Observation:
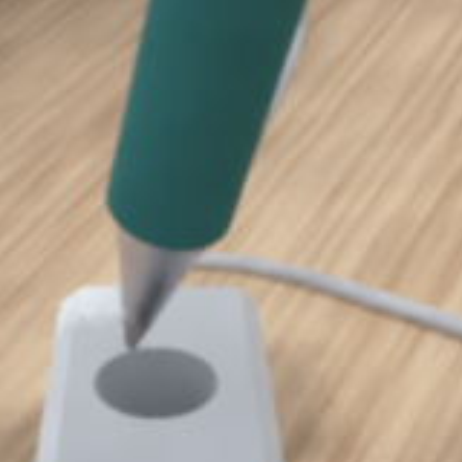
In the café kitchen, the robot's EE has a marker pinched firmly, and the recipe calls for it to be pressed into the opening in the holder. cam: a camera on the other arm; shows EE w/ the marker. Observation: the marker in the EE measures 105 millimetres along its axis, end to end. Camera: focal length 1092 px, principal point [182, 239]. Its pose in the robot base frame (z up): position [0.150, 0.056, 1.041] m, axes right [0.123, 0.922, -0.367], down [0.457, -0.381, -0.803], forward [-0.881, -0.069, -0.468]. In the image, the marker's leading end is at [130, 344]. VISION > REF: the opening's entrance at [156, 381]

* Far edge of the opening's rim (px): [155, 347]
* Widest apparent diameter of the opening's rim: 123 px
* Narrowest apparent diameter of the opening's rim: 71 px
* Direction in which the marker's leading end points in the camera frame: [-0.21, 0.71, 0.68]
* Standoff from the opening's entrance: 0.4 mm
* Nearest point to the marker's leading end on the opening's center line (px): [156, 378]
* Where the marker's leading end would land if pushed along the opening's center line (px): [130, 347]
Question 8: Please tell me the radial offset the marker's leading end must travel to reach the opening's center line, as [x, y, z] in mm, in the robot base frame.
[6.9, 2.0, -0.8]
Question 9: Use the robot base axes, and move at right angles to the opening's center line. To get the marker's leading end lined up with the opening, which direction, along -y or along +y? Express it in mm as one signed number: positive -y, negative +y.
-2.0
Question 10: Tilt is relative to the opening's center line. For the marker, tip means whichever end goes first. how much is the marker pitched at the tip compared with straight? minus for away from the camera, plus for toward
-17°
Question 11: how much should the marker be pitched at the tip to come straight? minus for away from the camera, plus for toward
+17°
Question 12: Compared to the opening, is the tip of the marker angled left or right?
Left.
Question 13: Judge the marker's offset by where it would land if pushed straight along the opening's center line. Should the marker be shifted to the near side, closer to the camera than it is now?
Yes
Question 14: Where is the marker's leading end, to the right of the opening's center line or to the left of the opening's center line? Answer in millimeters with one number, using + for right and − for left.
-2.8
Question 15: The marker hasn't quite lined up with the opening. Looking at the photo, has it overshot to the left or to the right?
It has overshot to the left.
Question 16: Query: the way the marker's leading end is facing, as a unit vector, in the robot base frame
[-0.30, -0.51, -0.81]
